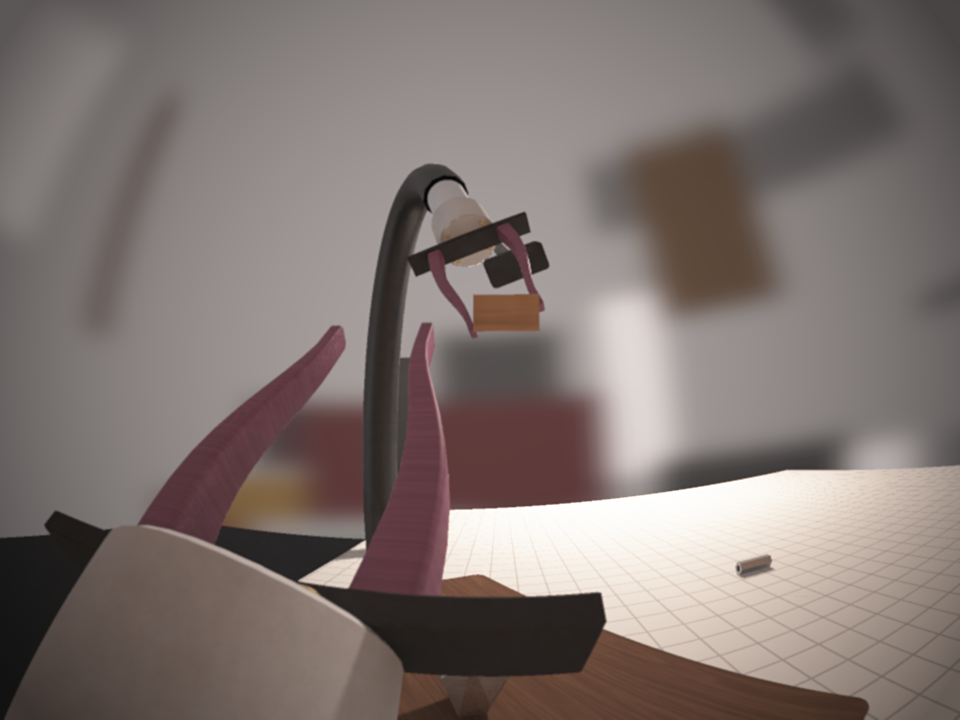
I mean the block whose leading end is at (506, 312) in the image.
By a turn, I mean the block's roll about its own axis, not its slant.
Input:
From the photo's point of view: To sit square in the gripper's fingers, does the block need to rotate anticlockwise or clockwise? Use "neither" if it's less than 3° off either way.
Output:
anticlockwise
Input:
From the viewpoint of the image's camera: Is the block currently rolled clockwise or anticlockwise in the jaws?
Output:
clockwise
